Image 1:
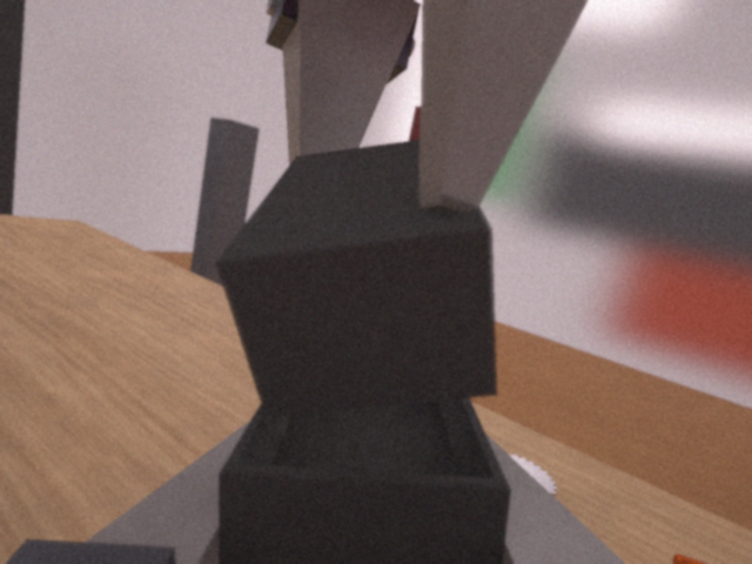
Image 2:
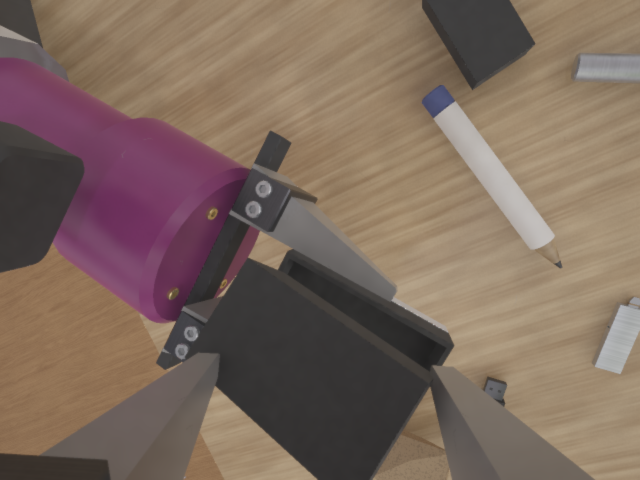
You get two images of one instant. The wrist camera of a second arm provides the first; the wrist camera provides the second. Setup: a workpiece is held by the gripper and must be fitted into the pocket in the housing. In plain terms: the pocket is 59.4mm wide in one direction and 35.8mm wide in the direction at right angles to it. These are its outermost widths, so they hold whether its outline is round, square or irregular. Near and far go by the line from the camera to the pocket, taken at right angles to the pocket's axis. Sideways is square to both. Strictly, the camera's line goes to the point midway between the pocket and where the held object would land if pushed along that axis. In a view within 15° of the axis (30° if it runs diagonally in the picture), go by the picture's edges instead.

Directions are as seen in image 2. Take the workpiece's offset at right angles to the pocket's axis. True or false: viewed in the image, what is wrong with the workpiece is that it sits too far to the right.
False

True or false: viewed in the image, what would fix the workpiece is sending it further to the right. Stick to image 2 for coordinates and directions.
True

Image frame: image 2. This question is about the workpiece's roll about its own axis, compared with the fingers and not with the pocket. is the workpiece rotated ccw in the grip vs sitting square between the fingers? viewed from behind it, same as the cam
no

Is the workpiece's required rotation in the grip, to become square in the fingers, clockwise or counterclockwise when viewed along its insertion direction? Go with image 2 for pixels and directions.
Counterclockwise

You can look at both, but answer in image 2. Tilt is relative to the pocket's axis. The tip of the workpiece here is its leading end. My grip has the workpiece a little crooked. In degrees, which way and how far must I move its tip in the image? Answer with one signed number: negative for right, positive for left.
16°

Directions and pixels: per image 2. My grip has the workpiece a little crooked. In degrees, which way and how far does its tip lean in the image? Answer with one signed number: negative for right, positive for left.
-16°

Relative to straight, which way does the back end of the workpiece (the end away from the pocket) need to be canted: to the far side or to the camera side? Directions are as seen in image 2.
Far side

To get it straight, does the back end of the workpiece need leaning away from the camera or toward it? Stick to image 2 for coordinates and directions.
Away from the camera
